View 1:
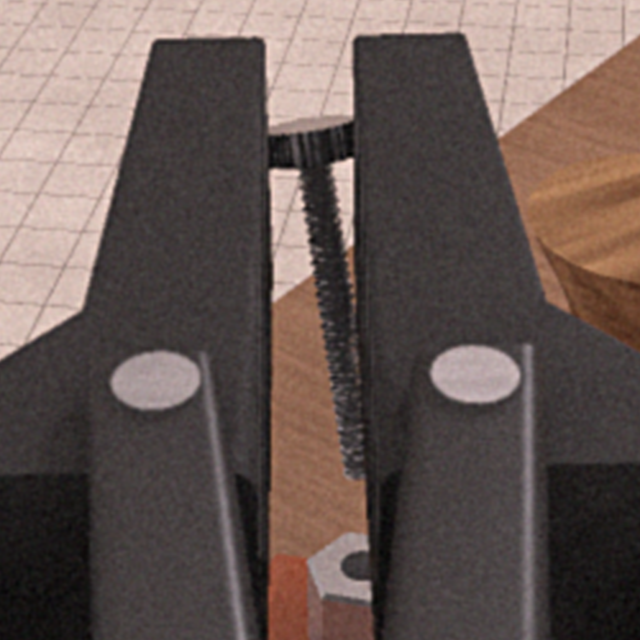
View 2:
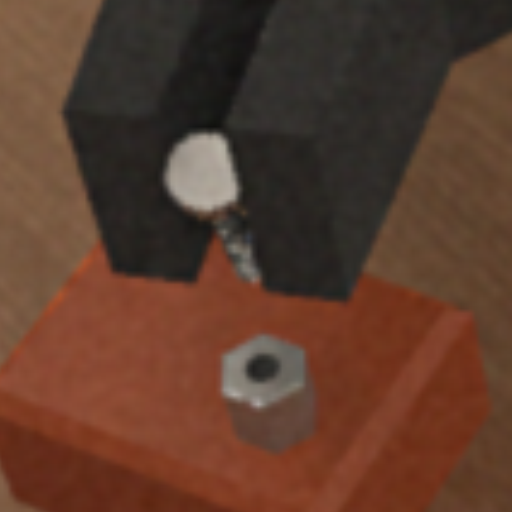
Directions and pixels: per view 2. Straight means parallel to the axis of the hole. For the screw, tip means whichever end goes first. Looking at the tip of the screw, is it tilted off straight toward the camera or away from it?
Away

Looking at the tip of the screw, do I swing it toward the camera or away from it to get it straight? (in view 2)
Toward

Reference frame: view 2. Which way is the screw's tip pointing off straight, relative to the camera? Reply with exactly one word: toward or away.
away

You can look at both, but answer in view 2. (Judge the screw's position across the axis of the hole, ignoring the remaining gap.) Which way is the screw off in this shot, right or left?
It's off to the right.

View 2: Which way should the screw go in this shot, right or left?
It should go left.

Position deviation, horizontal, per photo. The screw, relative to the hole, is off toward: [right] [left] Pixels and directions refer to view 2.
Right

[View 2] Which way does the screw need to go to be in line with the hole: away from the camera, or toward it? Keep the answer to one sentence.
It needs to go toward the camera.

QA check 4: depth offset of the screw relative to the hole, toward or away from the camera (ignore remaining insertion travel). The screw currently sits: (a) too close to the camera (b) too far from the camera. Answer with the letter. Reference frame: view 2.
b

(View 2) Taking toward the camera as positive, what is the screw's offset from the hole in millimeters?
-3 mm
